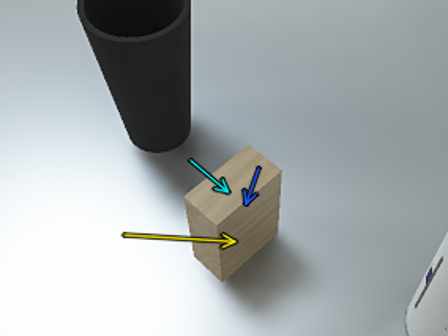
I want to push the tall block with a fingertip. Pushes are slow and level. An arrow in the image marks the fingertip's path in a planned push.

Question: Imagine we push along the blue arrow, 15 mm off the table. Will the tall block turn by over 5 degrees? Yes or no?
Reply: No
